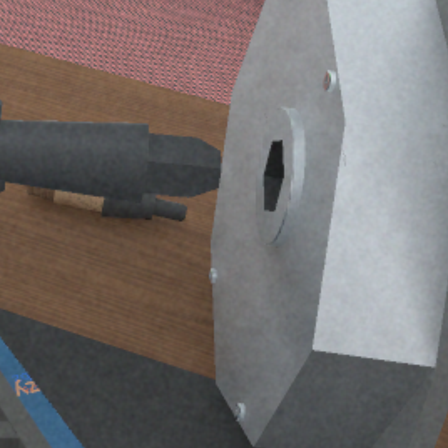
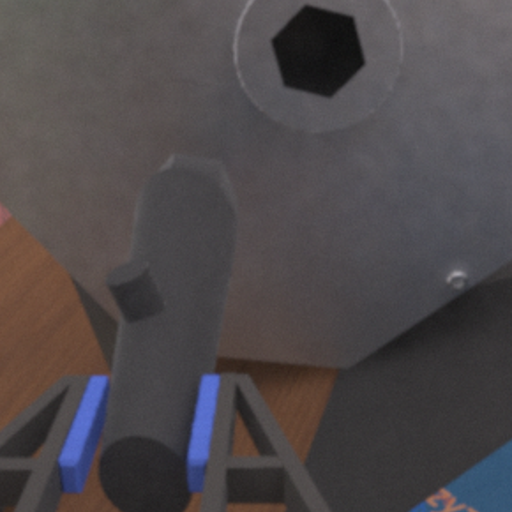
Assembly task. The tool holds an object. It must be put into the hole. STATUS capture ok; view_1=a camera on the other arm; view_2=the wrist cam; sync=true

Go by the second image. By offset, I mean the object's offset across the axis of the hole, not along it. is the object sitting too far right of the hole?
no
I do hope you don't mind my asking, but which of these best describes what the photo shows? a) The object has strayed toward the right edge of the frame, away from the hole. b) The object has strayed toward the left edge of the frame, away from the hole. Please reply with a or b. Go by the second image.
b
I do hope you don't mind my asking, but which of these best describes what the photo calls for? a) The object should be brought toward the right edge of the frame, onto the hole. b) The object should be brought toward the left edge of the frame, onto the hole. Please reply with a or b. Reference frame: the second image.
a
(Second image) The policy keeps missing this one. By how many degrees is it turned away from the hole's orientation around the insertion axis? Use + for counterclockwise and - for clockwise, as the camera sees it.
3.1°
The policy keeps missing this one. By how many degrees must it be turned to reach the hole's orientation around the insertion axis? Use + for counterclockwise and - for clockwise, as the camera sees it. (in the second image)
-3.1°
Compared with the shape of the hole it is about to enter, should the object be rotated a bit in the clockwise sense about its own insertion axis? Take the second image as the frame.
Yes
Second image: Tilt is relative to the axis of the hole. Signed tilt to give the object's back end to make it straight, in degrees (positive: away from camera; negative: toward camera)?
-2.4°
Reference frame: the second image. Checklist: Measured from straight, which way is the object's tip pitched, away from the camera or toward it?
The tip is pitched 2.4° toward the camera.
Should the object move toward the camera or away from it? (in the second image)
toward
